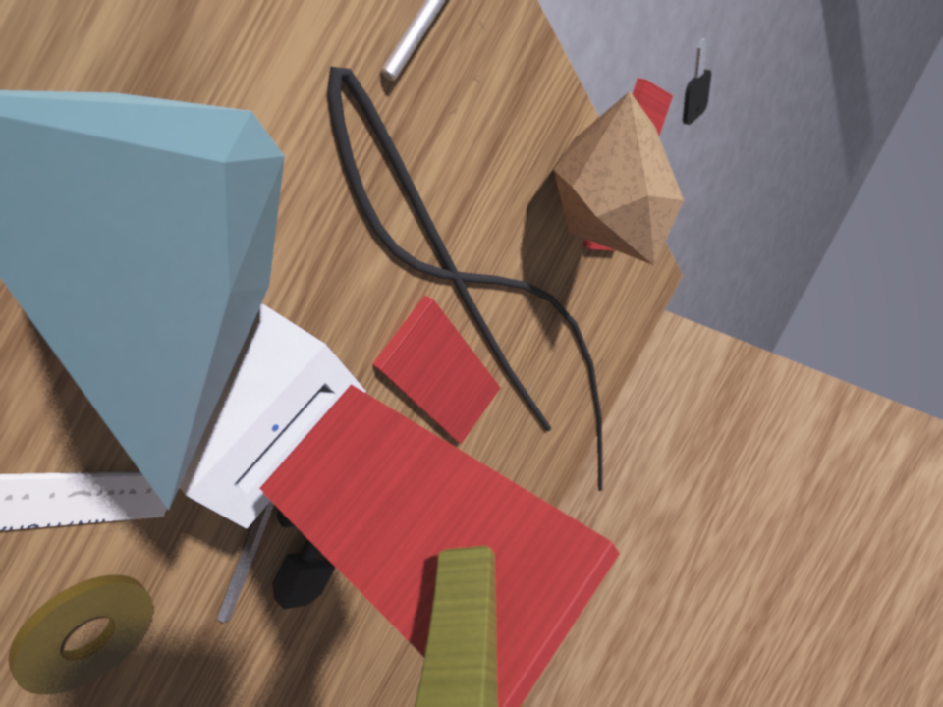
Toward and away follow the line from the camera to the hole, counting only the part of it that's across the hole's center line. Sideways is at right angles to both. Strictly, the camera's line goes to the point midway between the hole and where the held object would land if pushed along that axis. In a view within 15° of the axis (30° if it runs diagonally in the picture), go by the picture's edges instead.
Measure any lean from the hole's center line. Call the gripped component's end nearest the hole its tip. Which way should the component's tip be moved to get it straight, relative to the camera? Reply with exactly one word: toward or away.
toward
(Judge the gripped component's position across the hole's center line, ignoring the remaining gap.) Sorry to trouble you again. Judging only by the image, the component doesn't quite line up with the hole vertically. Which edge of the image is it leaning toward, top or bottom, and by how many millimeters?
Top, 4 mm
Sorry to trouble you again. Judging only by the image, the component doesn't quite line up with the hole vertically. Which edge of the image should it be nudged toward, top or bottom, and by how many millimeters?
Bottom, 4 mm
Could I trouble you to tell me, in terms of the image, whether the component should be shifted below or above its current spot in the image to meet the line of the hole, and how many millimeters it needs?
Below, 4 mm
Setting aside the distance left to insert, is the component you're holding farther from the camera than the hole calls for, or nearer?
Nearer
